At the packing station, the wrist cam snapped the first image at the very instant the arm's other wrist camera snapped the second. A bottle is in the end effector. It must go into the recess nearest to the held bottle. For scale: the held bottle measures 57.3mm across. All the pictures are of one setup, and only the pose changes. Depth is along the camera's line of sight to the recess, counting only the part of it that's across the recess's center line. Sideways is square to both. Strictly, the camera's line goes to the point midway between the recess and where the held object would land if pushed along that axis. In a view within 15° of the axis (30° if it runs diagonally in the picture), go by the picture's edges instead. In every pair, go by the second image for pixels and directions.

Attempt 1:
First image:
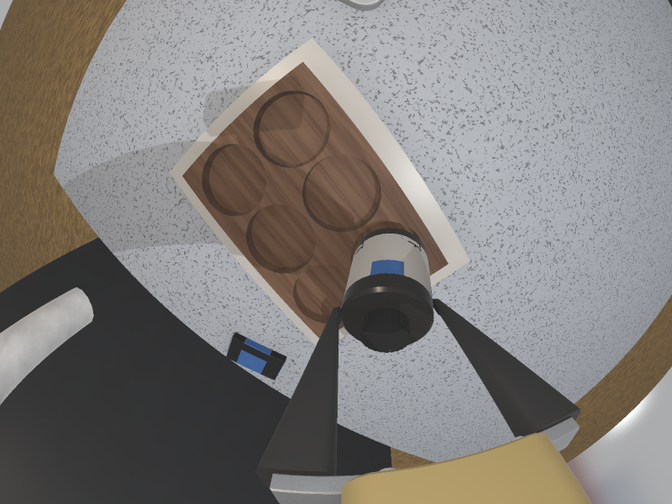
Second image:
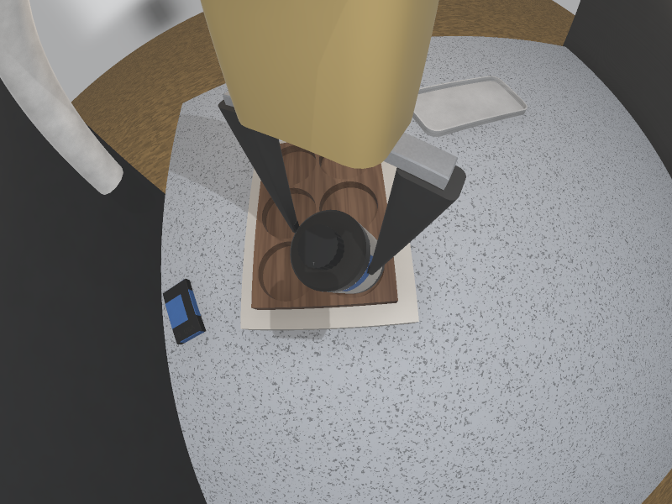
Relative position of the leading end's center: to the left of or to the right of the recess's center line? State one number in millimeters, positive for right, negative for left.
2.8
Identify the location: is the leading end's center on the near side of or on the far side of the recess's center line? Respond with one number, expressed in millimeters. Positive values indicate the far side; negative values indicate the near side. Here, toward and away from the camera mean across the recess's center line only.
0.9
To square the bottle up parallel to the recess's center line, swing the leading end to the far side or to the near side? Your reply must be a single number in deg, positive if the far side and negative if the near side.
-4.8
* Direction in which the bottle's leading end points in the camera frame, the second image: [0.35, 0.19, 0.92]
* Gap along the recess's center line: 7.5 mm

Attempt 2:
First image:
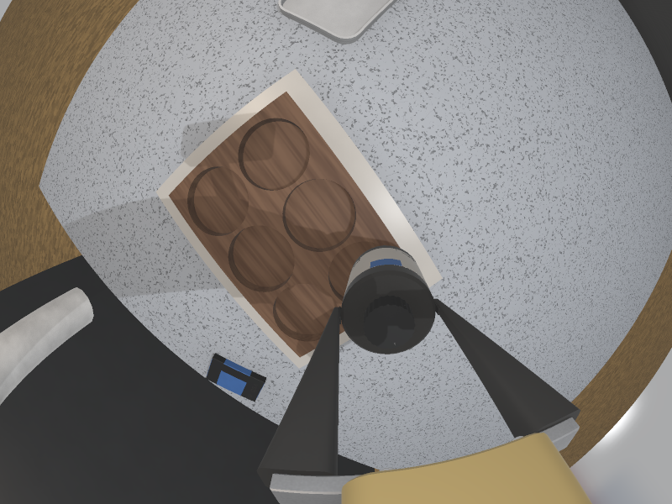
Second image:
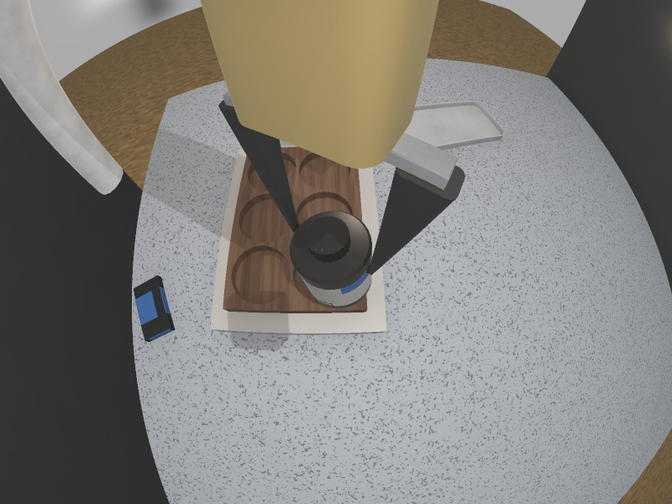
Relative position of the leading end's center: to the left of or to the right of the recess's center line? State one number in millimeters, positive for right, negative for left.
14.1
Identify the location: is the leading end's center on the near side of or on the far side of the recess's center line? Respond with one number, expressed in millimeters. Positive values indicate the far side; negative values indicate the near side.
-8.7
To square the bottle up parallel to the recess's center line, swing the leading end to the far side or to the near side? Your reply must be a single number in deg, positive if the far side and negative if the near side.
5.5
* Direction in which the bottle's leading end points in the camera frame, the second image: [0.10, 0.46, 0.88]
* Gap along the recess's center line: 13.3 mm

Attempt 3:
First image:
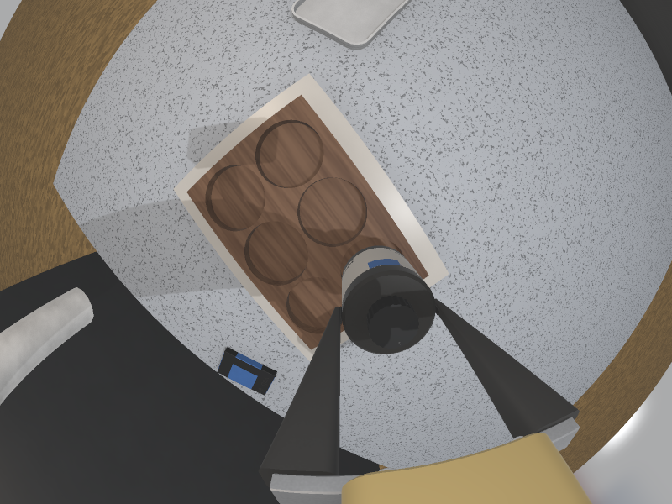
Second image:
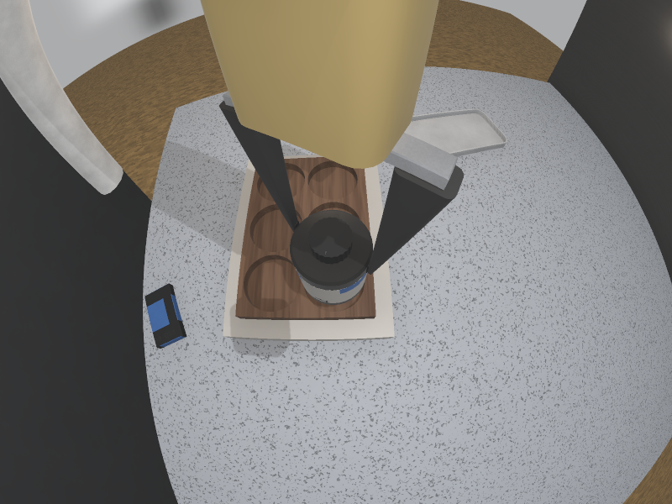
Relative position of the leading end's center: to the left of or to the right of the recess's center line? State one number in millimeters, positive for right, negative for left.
0.0
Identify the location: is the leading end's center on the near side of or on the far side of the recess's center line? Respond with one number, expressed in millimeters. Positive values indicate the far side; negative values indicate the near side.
0.0
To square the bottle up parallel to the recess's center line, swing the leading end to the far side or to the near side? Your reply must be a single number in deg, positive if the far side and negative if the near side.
0.0
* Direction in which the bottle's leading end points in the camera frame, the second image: [0.00, 0.41, 0.91]
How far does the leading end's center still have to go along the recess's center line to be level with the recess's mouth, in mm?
Can't tell exactly at this size: probably 18 to 46 mm. A closer look would settle it.

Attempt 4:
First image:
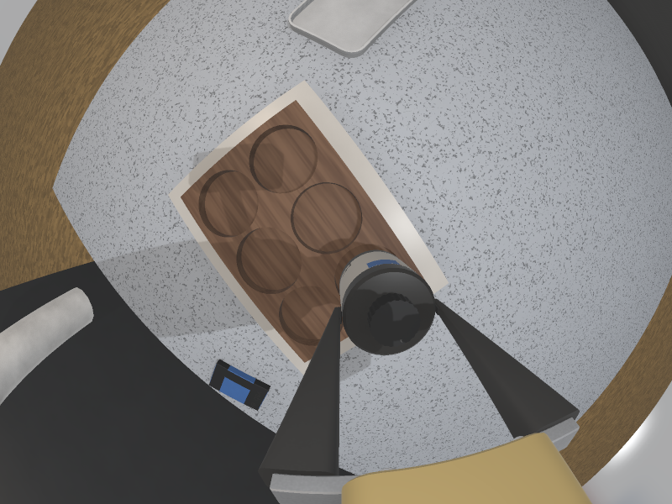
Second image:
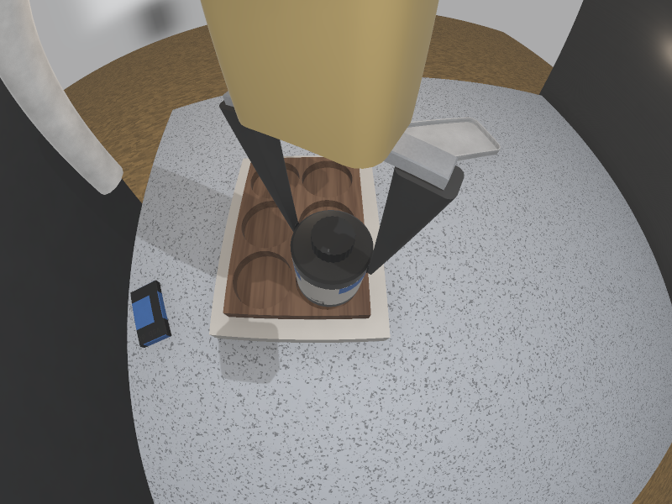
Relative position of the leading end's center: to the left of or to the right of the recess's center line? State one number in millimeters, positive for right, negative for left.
1.5
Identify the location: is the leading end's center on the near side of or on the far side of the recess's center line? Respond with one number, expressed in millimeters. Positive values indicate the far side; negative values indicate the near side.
-2.5
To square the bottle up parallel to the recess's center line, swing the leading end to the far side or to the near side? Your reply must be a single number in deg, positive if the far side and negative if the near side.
-1.3
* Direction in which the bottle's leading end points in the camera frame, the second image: [-0.08, 0.45, 0.89]
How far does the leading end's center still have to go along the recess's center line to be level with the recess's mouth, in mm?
Can't tell exactly at this size: probably 7 to 34 mm. A closer look would settle it.

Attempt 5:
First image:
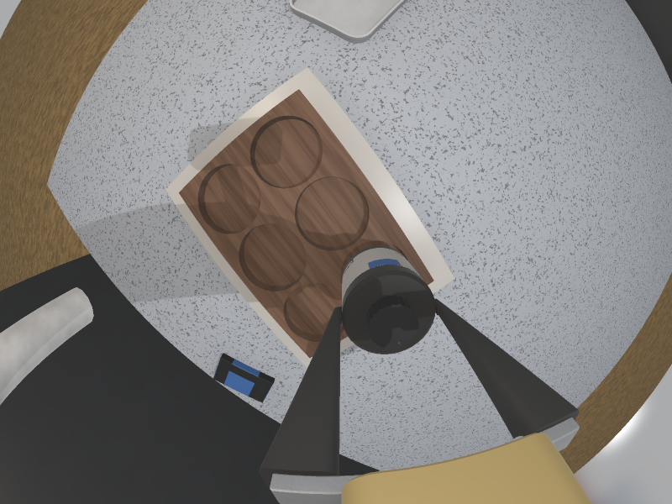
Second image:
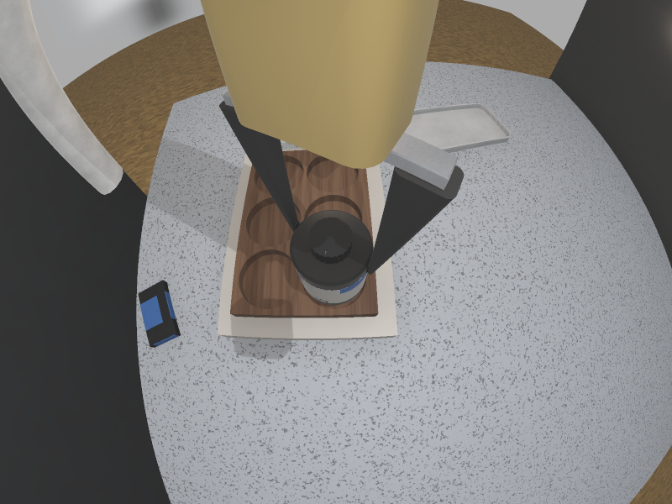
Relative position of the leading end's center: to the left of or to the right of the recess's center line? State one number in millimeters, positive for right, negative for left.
0.0
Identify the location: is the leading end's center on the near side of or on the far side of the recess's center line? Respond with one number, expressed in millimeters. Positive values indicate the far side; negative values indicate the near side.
-0.1
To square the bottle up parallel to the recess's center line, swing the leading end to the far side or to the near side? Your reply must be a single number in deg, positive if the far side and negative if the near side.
0.1
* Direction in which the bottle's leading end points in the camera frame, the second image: [0.00, 0.41, 0.91]
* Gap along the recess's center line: 9.4 mm

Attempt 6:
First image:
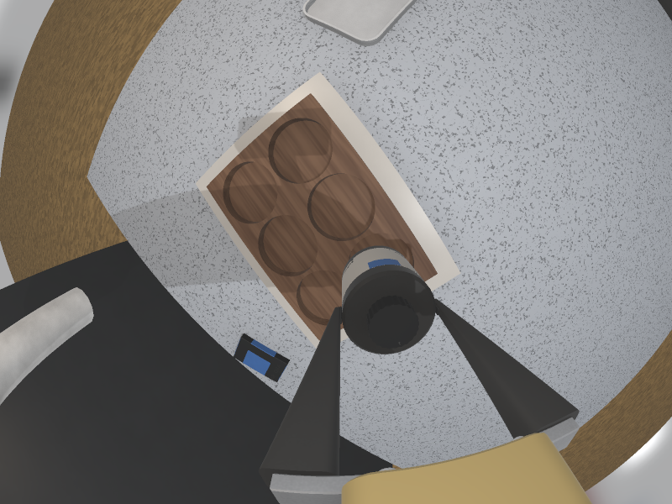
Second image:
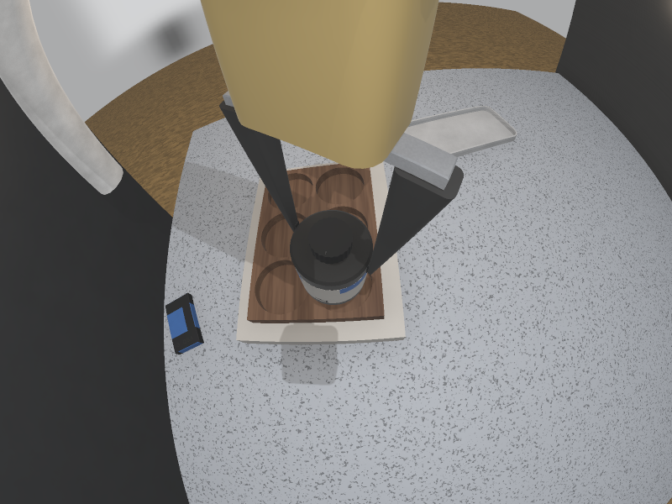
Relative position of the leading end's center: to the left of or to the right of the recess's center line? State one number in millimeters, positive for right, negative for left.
-4.3
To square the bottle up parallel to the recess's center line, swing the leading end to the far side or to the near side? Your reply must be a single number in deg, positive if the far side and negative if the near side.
-6.1
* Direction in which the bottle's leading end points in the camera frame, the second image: [0.00, 0.41, 0.91]
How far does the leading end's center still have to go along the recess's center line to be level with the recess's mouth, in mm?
Can't tell exactly at this size: probably 21 to 48 mm. A closer look would settle it.
